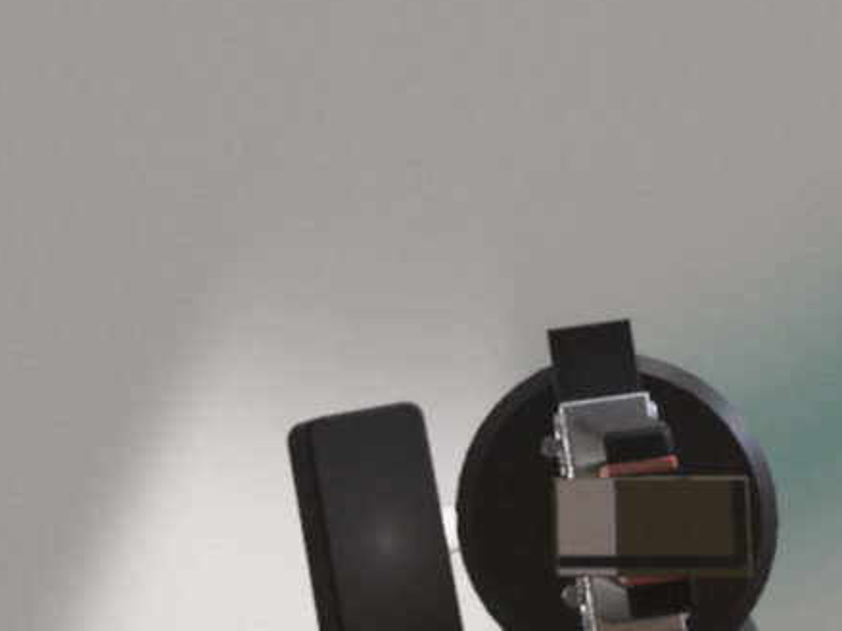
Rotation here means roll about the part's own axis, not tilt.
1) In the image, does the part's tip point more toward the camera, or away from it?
toward
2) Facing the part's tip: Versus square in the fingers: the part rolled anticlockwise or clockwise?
clockwise
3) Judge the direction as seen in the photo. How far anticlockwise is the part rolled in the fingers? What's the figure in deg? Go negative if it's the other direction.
-7.1
